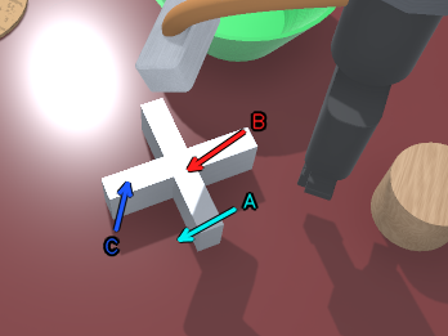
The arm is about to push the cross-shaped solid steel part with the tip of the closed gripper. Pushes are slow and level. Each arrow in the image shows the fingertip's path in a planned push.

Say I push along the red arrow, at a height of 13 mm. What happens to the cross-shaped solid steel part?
It slides, and turns clockwise by about 15° (seen from above).
